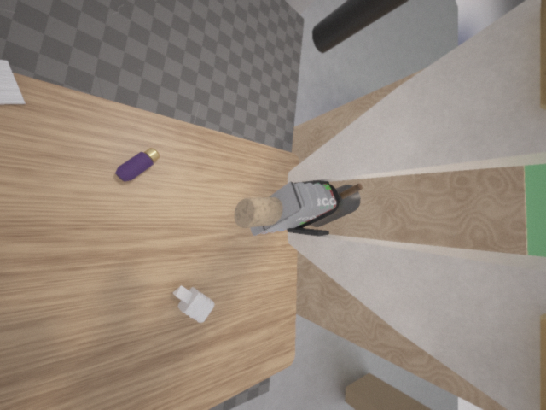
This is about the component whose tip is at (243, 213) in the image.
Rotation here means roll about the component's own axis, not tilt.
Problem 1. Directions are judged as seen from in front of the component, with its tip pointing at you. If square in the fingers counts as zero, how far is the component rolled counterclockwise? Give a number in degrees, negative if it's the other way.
24

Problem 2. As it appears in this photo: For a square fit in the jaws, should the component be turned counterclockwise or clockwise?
clockwise
